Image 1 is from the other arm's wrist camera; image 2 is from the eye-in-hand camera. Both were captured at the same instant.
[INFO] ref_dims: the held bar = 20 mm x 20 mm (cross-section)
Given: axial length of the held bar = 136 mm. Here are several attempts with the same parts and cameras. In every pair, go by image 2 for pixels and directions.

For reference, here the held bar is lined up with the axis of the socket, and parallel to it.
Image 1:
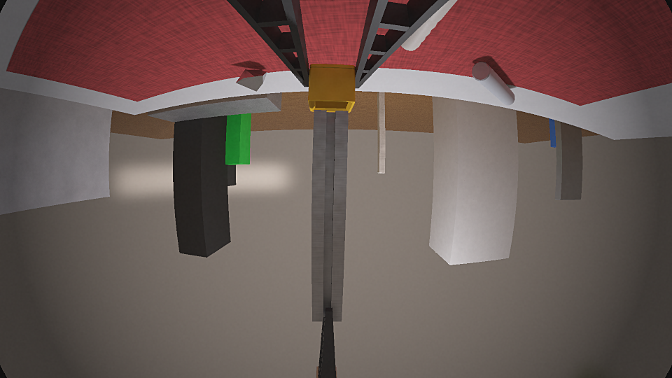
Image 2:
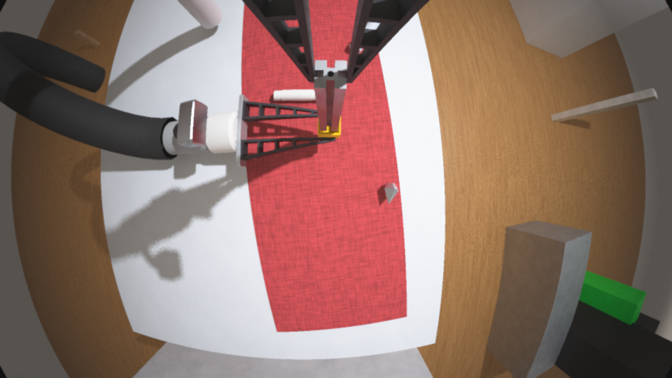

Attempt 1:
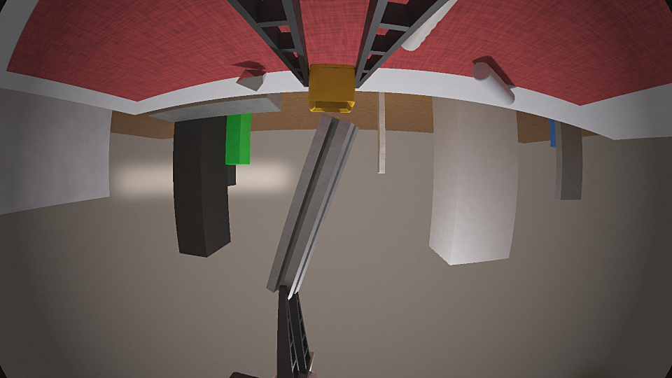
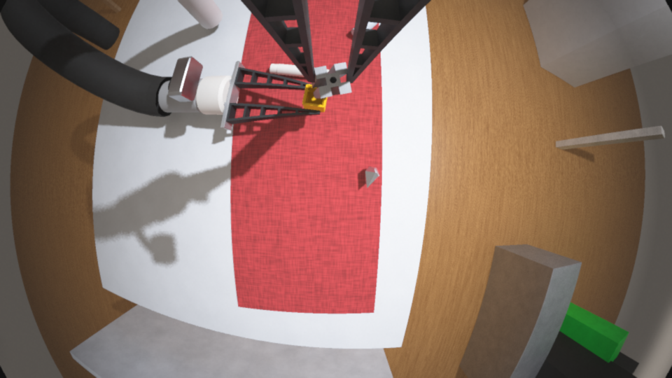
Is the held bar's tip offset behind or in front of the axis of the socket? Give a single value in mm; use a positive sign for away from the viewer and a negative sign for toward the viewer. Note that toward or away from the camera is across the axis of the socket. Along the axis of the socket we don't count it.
5.2
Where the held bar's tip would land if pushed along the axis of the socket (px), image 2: (321, 90)

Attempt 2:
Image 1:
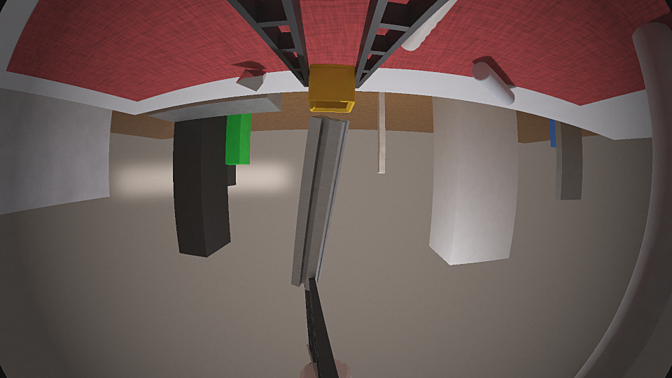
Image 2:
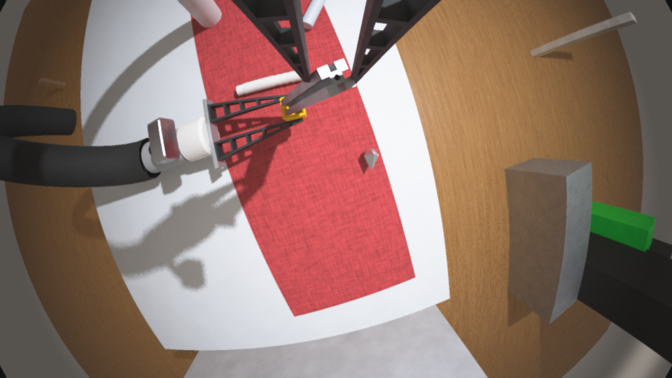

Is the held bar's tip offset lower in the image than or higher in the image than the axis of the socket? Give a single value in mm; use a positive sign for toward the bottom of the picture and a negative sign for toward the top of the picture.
-0.1
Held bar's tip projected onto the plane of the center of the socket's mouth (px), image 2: (292, 106)

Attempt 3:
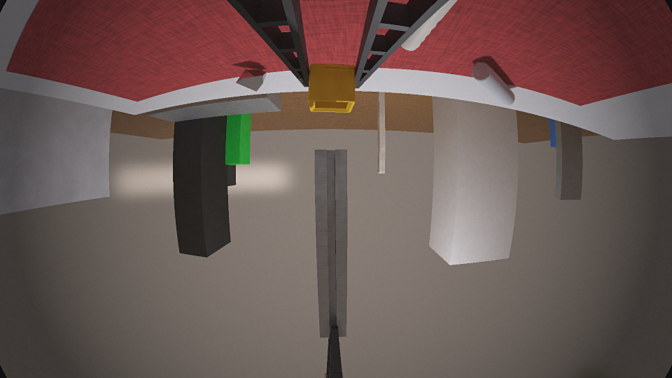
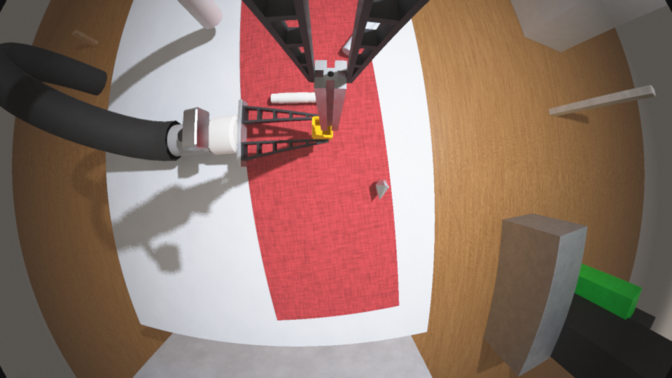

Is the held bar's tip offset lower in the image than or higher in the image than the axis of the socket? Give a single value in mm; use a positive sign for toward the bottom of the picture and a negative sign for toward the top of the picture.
-0.4
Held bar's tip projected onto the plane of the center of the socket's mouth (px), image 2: (329, 126)

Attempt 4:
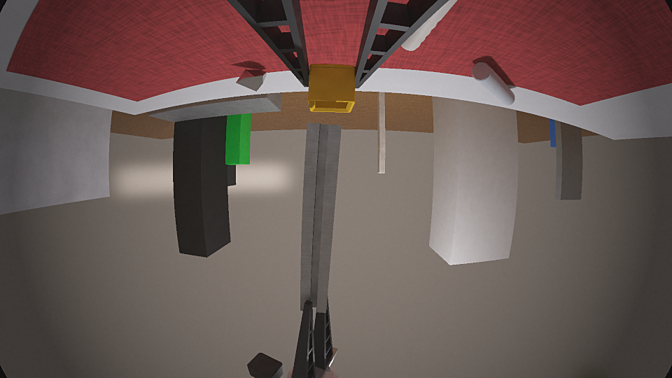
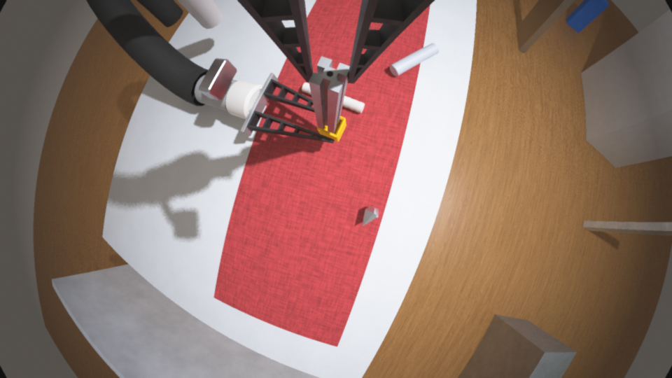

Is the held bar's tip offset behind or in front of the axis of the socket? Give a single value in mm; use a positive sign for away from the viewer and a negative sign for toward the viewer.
-2.3
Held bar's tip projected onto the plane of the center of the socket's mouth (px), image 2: (330, 125)

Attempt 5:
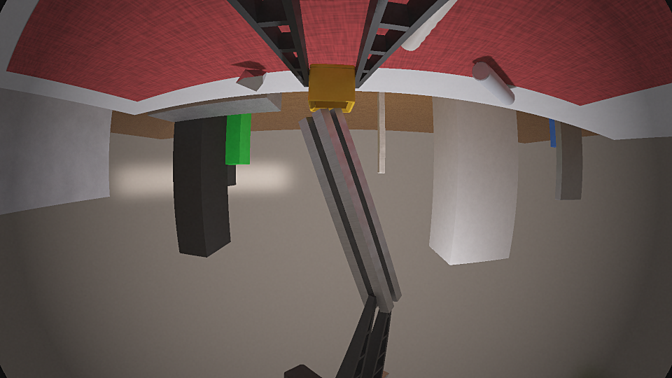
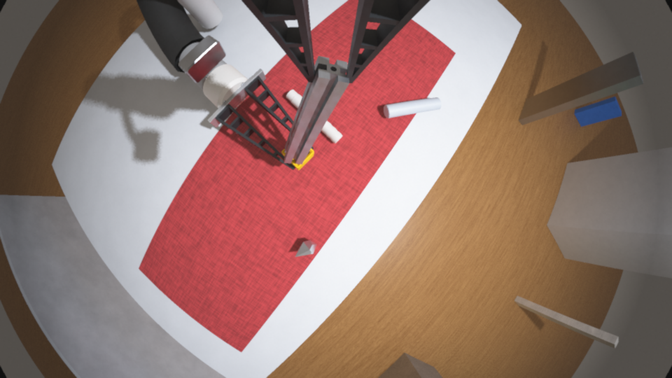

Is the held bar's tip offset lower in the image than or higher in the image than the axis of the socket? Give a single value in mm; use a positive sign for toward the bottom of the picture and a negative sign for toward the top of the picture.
5.1
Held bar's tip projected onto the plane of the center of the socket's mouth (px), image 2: (293, 156)
